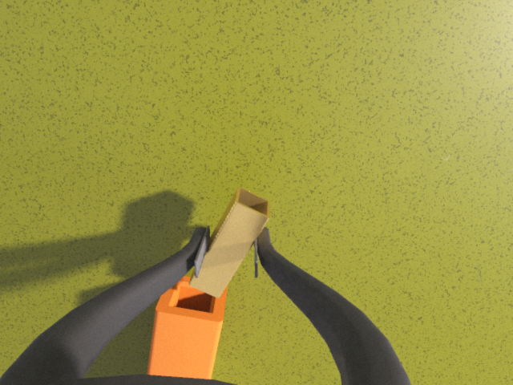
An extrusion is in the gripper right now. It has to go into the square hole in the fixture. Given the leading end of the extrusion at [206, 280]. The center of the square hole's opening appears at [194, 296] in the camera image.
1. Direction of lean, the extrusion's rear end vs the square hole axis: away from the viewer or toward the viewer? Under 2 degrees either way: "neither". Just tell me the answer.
Toward
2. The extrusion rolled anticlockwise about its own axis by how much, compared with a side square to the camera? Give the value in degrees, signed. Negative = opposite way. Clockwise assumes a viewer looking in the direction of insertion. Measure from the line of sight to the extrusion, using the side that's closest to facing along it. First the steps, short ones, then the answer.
Across its tip, its midline runs from [191, 274] to [221, 287]
Square to the camera, that would run from [192, 272] to [221, 289]
So it's rolled about 11° anticlockwise
=> 11
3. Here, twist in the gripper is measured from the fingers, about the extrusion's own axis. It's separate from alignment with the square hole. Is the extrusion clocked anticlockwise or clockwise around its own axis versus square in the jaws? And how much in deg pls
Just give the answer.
Clockwise, 3 degrees
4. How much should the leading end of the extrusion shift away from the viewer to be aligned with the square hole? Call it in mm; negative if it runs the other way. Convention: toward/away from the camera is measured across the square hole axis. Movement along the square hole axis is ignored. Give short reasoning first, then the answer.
Tip at [206, 280], square hole at [194, 296]
Gap along the axis ≈ 12.6 mm
Pushed straight in, it lands at [202, 303]
Its miss has a component of 6.5 px toward the viewer
Scale that way ≈ 1.34 px/mm
Offset = 6.5 / 1.34 = 4.9 mm
=> 4.9
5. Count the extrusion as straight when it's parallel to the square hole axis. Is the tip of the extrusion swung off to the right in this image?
No.
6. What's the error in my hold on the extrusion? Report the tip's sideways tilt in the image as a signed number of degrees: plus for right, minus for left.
-16°
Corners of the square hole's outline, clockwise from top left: [180, 283], [213, 288], [209, 310], [173, 304]
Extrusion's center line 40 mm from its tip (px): [247, 212]
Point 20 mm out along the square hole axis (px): [200, 259]
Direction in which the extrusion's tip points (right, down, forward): [-0.46, 0.79, 0.40]
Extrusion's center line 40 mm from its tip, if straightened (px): [221, 198]
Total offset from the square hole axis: 6.5 mm
